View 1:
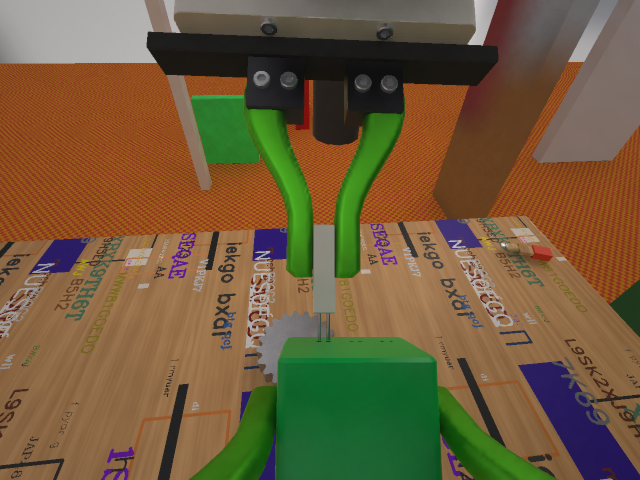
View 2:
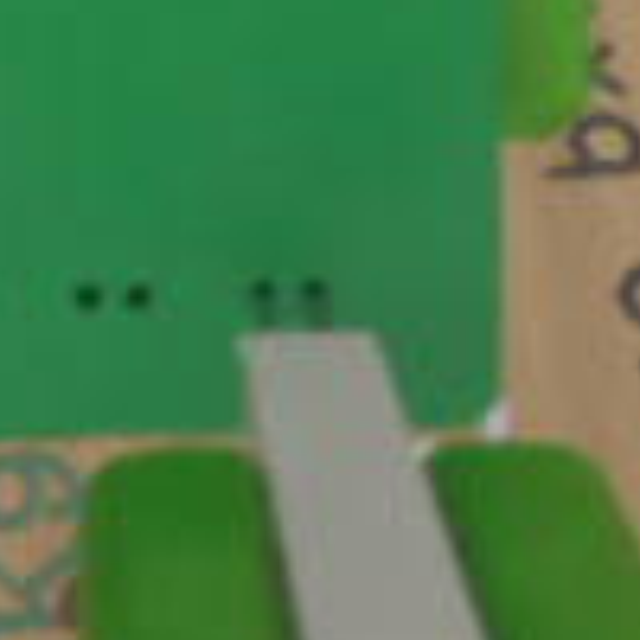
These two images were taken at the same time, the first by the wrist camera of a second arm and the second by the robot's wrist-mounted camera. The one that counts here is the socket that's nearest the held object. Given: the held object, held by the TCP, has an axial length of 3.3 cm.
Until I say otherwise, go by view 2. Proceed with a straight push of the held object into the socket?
Yes. It's lined up and straight, so slide it straight in.
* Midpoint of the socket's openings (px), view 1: [323, 341]
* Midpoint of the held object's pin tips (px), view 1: [323, 340]
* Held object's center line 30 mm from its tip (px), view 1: [323, 234]
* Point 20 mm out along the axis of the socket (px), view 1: [323, 269]
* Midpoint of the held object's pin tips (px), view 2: [287, 298]
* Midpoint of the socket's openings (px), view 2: [288, 295]
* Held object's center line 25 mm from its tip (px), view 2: [366, 587]
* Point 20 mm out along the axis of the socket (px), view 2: [344, 509]
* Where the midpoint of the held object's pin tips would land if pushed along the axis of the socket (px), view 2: [286, 296]
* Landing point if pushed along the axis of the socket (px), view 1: [323, 341]
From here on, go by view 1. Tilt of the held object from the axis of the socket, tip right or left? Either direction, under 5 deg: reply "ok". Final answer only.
ok
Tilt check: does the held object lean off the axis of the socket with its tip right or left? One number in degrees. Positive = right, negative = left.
0.4
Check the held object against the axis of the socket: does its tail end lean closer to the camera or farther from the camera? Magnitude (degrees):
0.0 deg
